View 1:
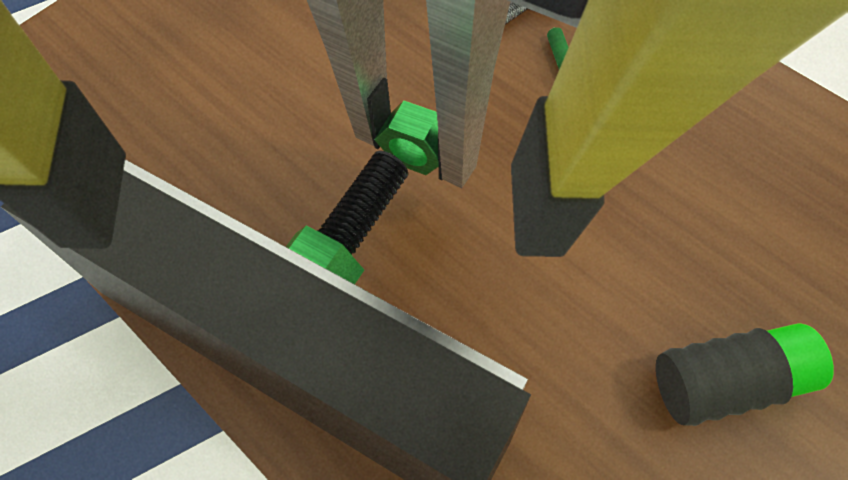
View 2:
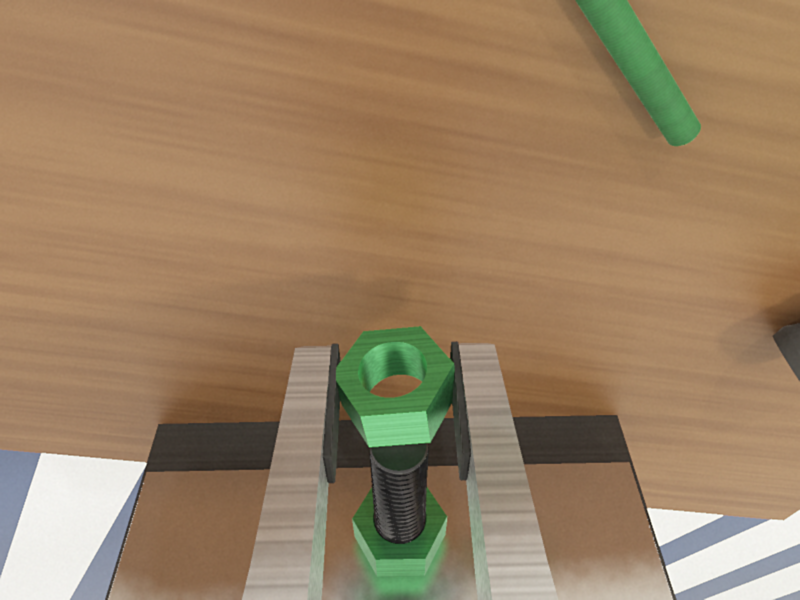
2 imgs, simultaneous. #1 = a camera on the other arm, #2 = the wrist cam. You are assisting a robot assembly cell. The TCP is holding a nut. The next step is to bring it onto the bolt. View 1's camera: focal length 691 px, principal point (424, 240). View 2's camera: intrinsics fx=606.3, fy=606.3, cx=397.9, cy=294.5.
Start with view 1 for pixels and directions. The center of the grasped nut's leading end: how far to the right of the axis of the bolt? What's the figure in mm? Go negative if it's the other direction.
1.9
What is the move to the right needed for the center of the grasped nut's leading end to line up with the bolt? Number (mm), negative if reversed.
-1.9
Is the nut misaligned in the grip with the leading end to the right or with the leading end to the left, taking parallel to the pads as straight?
Right
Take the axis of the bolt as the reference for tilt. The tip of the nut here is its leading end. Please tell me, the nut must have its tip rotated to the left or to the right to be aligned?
To the left.
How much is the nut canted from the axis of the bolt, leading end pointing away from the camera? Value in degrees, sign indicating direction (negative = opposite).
-2.0
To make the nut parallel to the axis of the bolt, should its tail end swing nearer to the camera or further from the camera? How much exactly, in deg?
2.0° nearer
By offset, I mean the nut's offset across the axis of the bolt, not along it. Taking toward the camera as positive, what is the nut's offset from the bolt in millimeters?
-4.3 mm
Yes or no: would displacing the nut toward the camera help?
Yes
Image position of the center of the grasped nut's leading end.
(407, 152)
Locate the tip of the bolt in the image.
(391, 163)
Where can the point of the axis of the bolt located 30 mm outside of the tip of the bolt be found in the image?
(444, 90)
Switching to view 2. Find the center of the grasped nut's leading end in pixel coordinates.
(398, 401)
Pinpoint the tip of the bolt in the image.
(398, 445)
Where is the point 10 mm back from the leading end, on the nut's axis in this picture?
(392, 369)
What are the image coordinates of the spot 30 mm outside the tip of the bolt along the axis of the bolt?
(397, 346)
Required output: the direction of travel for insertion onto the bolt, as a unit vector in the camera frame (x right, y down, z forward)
[0.01, 0.71, 0.71]
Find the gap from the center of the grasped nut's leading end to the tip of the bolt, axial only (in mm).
8.2
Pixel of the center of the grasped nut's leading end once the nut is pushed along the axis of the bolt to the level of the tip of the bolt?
(399, 424)
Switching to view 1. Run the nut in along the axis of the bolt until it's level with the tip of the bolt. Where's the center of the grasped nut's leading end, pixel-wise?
(393, 173)
